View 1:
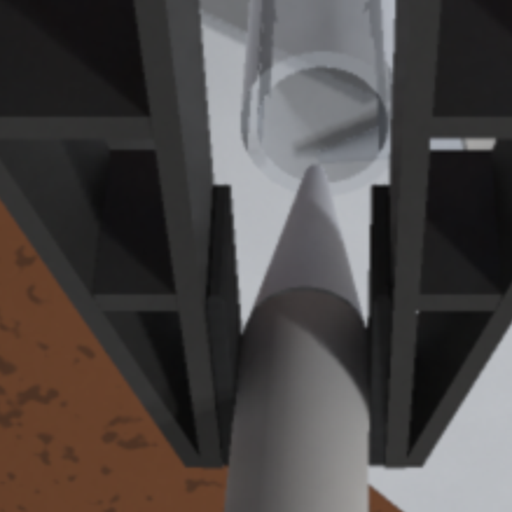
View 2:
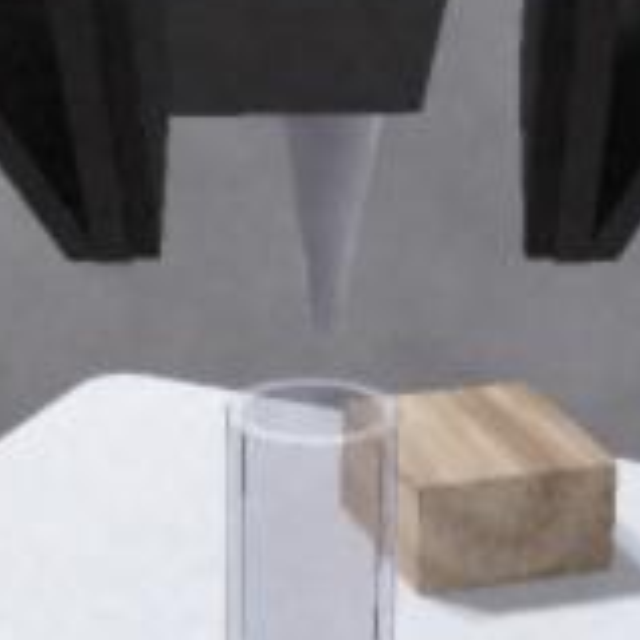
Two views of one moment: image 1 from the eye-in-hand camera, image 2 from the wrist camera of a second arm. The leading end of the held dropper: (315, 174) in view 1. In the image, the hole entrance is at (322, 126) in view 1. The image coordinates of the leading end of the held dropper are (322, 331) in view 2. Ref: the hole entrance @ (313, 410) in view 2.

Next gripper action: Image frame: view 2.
It's lined up and straight, so slide it straight in.
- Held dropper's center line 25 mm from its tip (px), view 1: (307, 317)
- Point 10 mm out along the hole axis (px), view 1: (322, 175)
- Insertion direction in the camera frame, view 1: [0.00, -0.69, 0.73]
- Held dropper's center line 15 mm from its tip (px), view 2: (328, 192)
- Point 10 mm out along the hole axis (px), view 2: (314, 319)
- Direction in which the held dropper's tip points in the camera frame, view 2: [-0.05, 0.94, 0.35]
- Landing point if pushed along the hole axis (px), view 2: (321, 412)
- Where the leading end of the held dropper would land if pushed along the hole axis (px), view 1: (315, 131)
